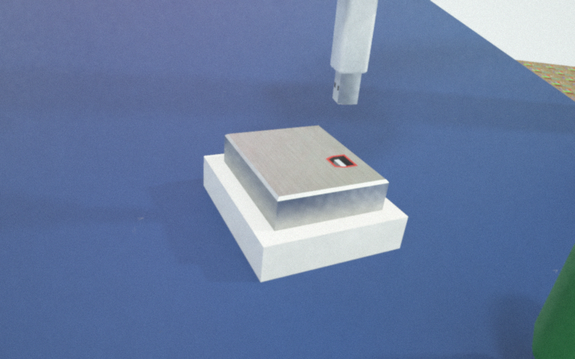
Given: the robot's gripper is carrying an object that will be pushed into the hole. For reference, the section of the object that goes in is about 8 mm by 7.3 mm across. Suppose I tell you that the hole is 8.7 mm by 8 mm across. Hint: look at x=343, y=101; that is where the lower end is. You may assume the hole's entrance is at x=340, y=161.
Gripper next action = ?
Turn the object 11° counterclockwise, as seen from its rear end. Move the object 2.6 mm right and 1.9 mm to the far side. Then slide it straight in.
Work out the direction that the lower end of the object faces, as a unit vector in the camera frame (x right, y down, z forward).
[-0.07, 0.86, 0.51]
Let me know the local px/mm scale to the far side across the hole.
1.1
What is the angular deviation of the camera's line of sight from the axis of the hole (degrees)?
64
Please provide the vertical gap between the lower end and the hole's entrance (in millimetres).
25.8
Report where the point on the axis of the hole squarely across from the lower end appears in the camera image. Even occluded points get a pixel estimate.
x=351, y=100
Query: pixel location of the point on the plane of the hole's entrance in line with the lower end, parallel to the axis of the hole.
x=334, y=162
